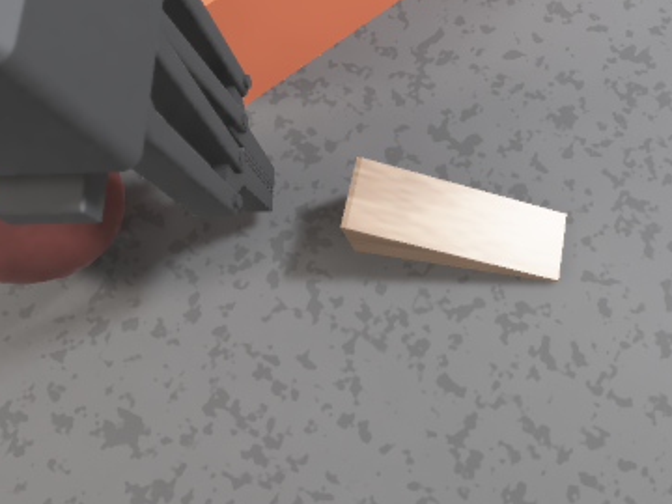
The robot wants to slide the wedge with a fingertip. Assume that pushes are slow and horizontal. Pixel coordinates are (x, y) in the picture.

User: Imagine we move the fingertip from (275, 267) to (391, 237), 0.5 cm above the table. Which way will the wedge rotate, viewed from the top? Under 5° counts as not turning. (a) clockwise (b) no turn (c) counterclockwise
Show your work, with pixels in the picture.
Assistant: In the picture, it goes mostly right.
The center of mass is at (433, 221).
The push's line passes through the center of mass.
Pushing right, through the center of mass, slides it with almost no turn.
Answer: b
